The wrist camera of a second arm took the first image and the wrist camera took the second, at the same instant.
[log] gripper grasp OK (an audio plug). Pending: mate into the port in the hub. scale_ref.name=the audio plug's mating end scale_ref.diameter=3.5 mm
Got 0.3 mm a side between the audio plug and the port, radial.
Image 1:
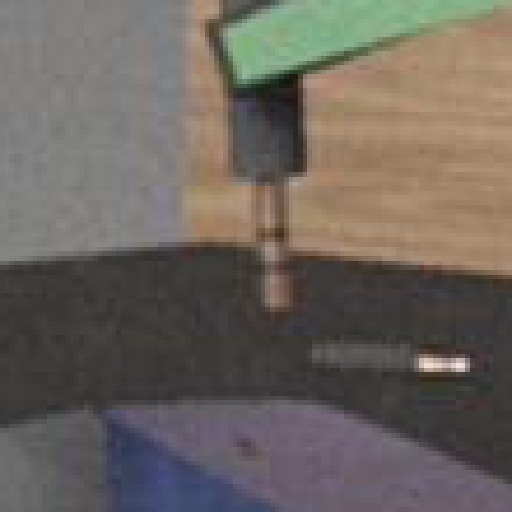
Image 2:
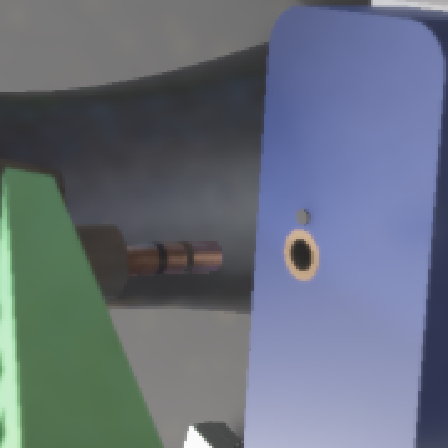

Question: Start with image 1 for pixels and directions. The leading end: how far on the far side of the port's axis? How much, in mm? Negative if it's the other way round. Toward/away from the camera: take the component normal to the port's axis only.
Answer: 2.9
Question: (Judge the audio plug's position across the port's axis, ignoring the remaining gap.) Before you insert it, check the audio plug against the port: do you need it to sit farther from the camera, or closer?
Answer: Closer
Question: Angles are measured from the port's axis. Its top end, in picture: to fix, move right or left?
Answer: right
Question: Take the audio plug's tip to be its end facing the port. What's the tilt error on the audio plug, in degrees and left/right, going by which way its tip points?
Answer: 5° right
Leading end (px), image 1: [276, 310]
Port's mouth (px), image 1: [257, 453]
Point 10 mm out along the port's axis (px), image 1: [261, 361]
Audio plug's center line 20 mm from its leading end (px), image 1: [265, 118]
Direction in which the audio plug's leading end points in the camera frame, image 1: [0.04, 0.95, 0.30]
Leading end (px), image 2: [217, 256]
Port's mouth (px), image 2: [301, 255]
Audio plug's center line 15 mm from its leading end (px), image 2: [102, 261]
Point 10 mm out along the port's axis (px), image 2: [237, 263]
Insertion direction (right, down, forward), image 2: [0.85, -0.03, 0.52]
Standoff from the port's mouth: 15.1 mm
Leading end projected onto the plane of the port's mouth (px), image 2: [316, 243]
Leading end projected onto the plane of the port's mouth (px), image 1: [271, 449]
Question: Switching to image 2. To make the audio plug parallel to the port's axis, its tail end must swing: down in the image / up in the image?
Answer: Down
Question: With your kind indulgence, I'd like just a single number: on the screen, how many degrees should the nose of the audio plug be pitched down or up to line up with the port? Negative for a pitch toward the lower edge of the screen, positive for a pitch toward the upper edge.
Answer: +4°
